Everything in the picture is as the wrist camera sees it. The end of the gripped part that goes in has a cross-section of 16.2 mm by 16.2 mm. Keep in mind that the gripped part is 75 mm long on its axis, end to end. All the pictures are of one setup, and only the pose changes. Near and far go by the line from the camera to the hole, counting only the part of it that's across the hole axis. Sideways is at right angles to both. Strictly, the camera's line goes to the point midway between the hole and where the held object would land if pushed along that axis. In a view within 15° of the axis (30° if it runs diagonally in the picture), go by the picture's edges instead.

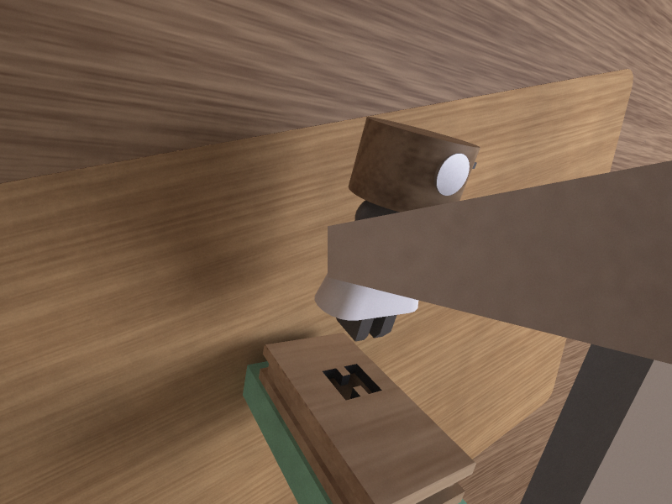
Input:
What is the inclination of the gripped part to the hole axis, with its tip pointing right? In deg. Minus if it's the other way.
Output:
-3
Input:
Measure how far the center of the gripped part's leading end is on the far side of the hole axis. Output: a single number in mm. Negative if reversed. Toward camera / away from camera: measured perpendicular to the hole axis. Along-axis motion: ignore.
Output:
-2
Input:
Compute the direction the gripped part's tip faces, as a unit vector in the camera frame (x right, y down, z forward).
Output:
[-0.24, 0.90, 0.37]

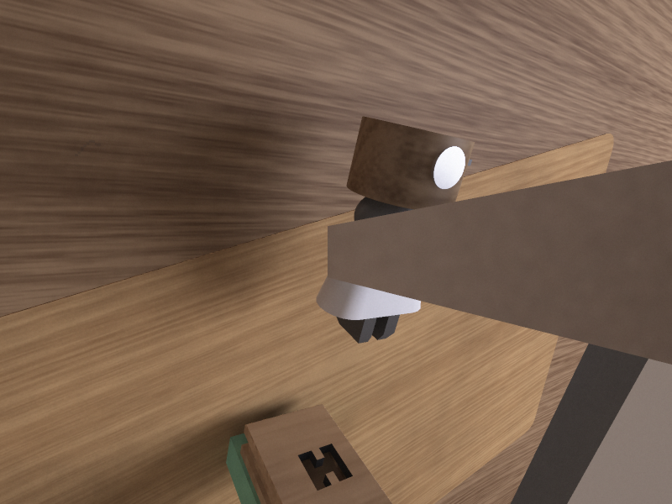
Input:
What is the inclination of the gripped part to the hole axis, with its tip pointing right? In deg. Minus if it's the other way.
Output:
0
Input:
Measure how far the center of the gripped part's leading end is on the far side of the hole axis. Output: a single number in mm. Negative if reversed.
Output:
0
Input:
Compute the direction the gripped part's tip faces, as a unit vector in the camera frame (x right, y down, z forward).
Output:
[-0.21, 0.92, 0.32]

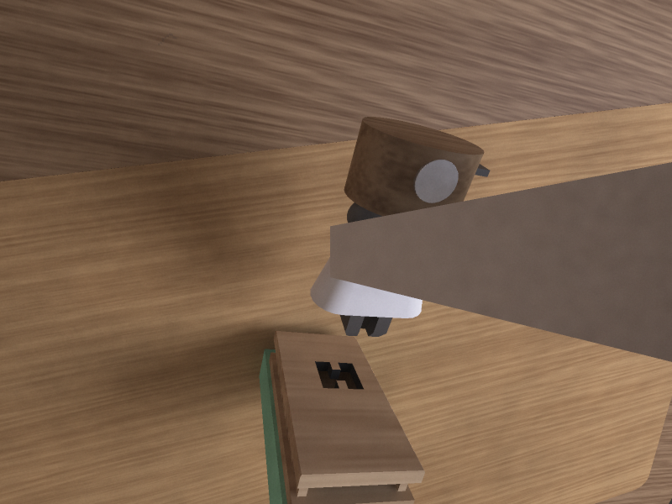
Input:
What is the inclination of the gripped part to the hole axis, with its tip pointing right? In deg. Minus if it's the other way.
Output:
-3
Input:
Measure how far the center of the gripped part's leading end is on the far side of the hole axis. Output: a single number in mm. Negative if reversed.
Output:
-9
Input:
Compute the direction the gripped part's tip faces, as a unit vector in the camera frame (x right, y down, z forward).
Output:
[-0.23, 0.85, 0.47]

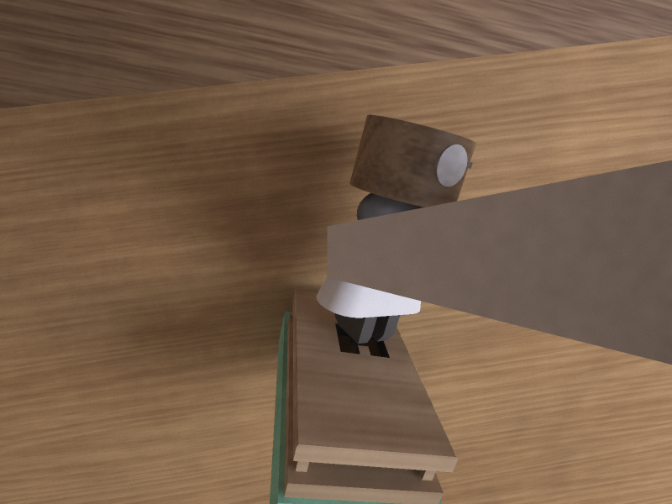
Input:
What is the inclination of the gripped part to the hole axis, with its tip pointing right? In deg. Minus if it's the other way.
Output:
-1
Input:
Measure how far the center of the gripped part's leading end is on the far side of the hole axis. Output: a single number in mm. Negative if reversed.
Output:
2
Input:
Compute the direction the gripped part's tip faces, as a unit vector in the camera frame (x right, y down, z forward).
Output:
[-0.24, 0.93, 0.26]

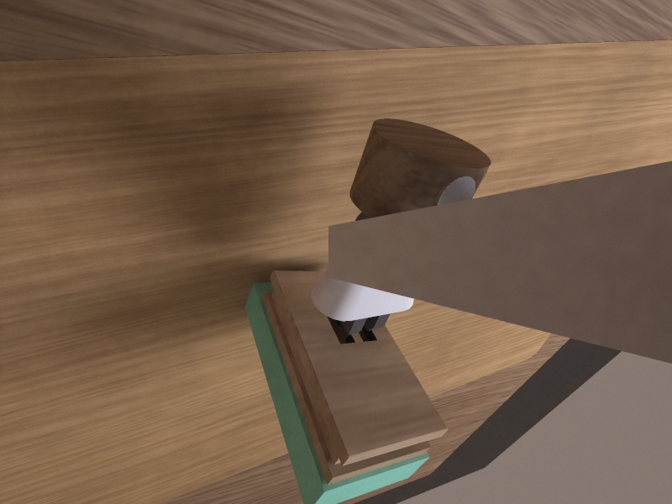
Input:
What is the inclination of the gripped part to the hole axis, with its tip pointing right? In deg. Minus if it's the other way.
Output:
5
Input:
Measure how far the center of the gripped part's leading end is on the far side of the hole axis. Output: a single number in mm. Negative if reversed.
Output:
-4
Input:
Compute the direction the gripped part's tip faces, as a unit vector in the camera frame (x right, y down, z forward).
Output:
[-0.28, 0.80, 0.54]
